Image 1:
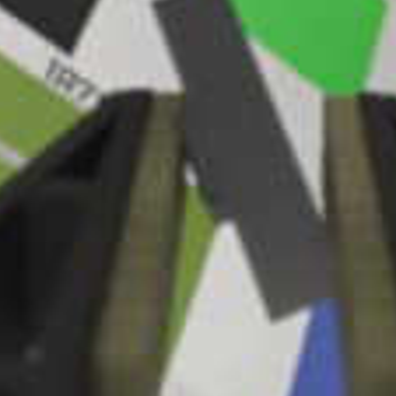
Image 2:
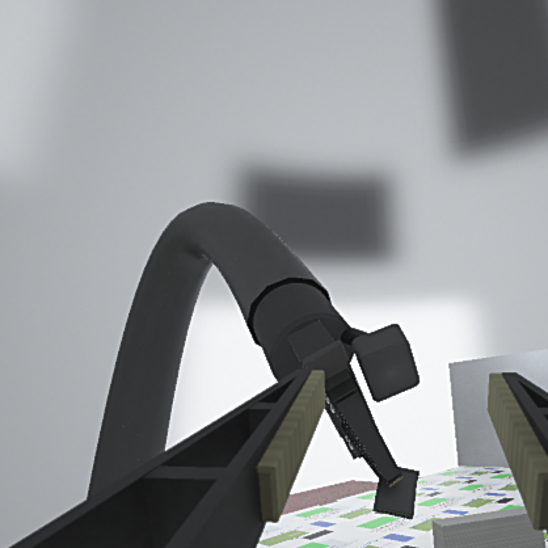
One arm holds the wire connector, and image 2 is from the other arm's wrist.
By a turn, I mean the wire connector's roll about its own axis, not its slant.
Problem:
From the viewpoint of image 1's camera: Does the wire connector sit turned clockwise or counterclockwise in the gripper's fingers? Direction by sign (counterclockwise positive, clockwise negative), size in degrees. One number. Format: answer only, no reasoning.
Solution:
+23
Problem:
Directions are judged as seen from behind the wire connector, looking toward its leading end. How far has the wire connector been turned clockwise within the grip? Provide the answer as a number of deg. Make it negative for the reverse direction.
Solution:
-23
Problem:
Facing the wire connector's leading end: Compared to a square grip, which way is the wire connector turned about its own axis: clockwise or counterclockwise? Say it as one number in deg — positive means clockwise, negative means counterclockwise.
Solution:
+23
